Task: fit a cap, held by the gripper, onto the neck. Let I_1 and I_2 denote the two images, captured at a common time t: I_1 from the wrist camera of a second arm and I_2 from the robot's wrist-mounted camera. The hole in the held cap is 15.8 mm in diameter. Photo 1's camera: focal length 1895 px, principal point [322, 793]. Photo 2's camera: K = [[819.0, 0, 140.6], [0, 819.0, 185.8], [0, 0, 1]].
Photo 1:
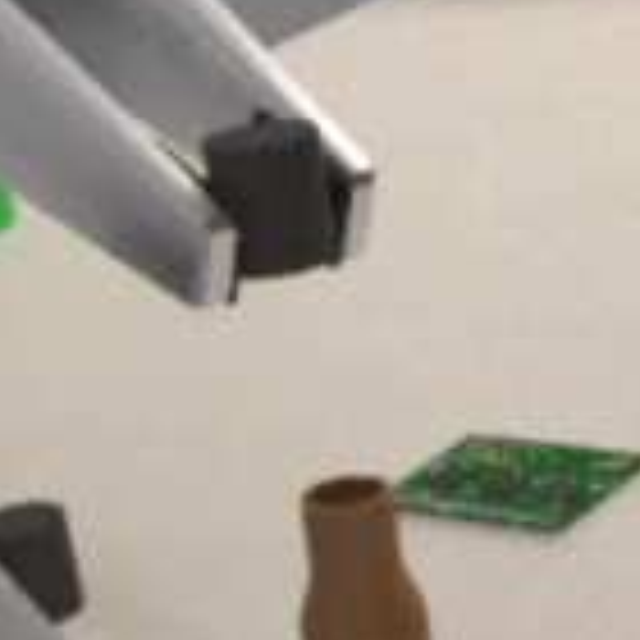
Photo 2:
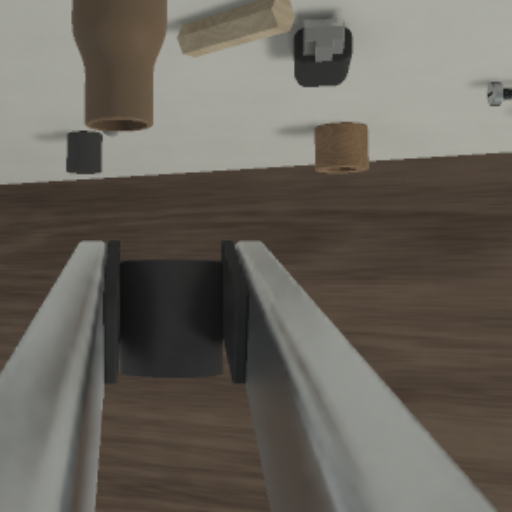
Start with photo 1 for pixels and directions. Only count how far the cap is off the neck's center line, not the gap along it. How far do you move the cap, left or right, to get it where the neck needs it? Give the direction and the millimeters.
5 mm right
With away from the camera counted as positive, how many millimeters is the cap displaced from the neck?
26 mm
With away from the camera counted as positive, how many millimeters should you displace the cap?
-26 mm
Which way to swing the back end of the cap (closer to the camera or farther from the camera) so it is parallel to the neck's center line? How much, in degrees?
0°
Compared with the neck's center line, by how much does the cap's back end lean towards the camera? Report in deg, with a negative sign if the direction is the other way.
0
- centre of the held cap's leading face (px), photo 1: [279, 262]
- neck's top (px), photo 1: [345, 492]
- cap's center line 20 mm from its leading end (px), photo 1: [260, 135]
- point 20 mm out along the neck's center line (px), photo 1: [328, 370]
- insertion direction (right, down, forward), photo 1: [0.14, 0.85, 0.51]
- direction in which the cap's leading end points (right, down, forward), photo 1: [0.14, 0.85, 0.51]
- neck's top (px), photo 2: [118, 125]
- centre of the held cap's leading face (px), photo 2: [171, 260]
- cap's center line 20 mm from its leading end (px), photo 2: [171, 370]
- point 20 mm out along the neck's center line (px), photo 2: [118, 216]
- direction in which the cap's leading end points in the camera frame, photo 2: [0.00, -0.99, 0.12]
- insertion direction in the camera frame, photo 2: [0.00, -0.99, 0.12]
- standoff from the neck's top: 30 mm
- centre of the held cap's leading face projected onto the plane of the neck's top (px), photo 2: [171, 100]
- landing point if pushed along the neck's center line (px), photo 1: [305, 440]
